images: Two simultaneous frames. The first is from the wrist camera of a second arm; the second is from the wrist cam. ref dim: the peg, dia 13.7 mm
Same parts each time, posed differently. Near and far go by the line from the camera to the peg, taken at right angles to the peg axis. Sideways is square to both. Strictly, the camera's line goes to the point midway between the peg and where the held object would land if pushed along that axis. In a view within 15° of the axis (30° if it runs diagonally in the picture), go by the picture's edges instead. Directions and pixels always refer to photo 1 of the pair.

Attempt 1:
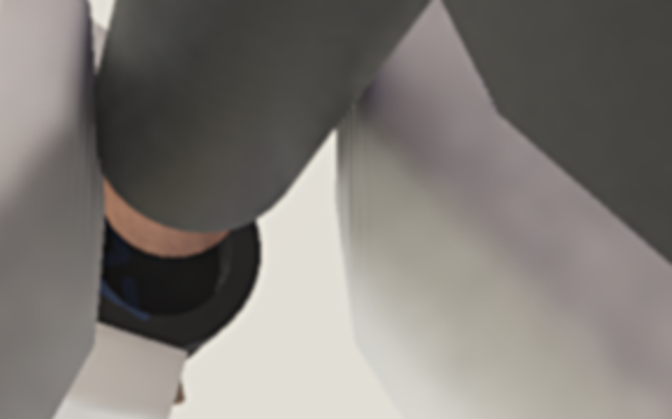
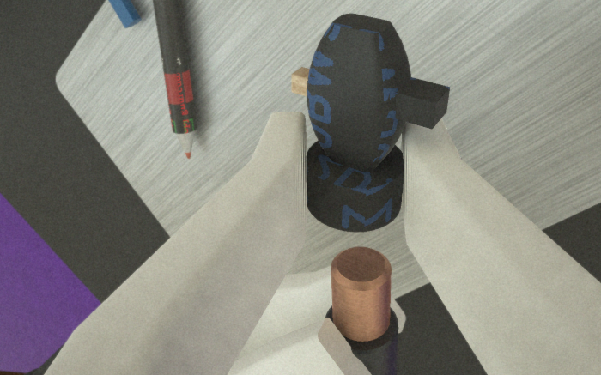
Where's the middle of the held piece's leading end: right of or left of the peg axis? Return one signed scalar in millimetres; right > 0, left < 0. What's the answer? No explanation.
2

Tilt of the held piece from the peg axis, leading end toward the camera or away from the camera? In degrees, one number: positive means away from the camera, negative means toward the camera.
-3

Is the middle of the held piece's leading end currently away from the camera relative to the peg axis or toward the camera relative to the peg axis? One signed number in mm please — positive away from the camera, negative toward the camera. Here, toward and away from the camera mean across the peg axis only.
-1
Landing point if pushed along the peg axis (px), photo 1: (183, 207)

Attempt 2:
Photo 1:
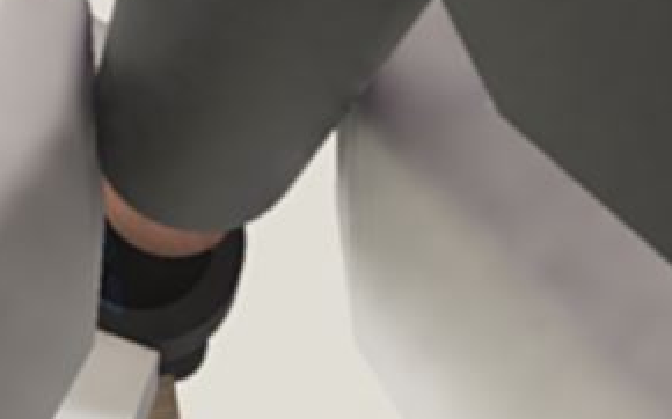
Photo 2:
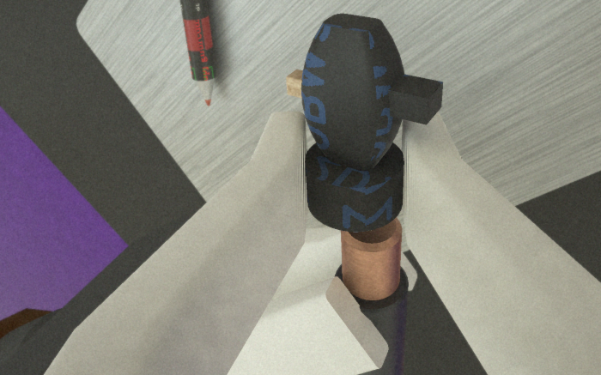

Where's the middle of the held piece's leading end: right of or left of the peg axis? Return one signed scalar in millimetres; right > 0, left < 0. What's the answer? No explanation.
0

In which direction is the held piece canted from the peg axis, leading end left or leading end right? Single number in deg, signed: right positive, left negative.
-6

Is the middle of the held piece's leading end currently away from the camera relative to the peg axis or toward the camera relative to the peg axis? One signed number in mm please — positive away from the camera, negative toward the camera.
-4
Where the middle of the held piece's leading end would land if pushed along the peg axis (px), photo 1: (149, 218)

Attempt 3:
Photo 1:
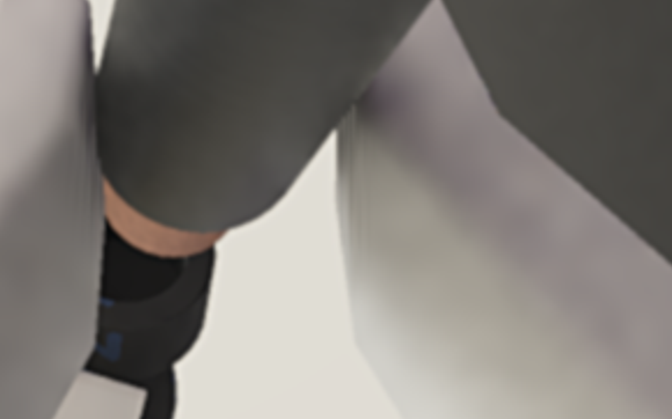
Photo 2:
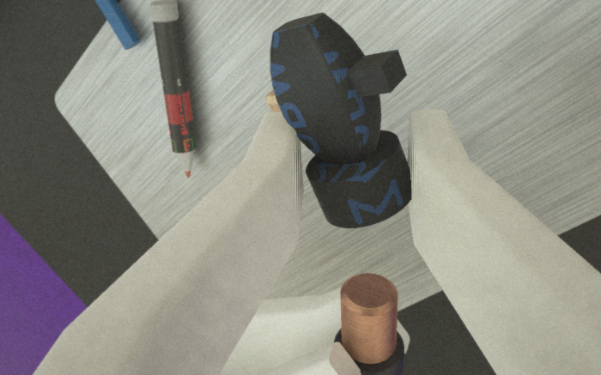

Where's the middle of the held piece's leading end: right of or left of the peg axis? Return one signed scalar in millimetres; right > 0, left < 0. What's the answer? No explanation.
-2

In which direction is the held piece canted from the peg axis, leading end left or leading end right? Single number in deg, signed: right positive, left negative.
-10

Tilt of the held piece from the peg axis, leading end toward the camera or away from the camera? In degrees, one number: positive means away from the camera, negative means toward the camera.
18
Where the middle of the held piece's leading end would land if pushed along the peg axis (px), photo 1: (151, 179)

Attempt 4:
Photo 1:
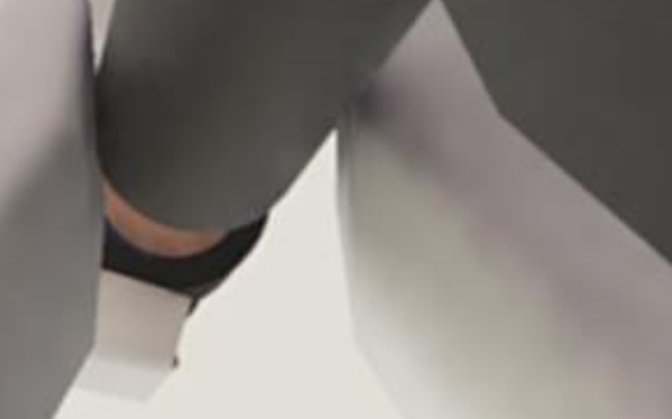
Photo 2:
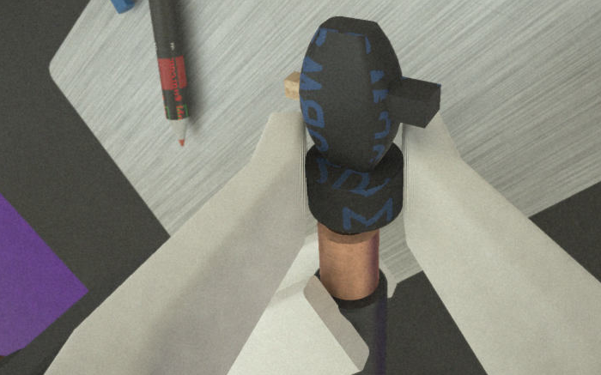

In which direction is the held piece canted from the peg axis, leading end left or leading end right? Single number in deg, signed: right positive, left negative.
2

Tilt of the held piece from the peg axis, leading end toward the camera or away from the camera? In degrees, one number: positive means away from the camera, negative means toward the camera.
1

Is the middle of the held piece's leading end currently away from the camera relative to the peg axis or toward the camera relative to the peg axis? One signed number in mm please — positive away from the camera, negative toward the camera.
2
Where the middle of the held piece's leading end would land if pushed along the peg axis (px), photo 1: (174, 170)

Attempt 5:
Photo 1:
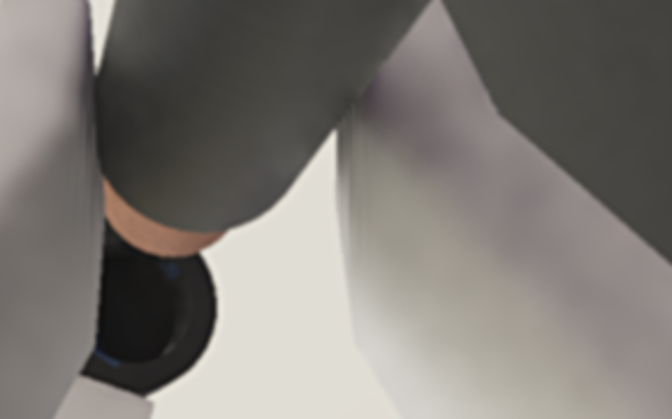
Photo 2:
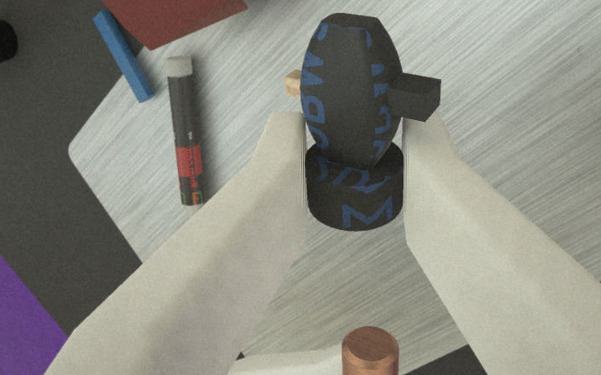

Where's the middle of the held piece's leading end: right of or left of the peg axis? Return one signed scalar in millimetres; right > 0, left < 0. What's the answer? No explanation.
2

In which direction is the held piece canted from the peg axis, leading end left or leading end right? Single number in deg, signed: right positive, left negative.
5

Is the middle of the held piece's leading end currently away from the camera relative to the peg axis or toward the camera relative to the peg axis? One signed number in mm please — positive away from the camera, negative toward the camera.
-3
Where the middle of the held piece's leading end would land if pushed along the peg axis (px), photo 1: (172, 222)

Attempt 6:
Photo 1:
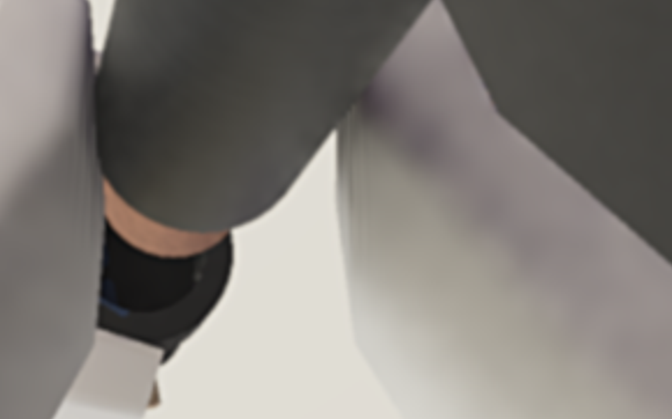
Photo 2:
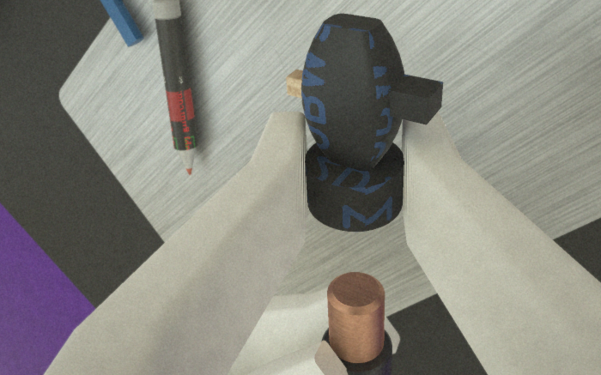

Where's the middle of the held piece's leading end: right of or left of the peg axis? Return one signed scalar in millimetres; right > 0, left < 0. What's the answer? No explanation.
0

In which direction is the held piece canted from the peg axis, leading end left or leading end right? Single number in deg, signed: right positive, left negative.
0

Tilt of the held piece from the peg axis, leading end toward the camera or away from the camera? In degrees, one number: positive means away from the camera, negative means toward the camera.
0

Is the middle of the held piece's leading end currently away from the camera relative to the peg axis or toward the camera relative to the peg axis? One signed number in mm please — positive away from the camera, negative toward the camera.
0
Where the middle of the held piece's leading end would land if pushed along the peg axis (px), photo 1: (169, 186)
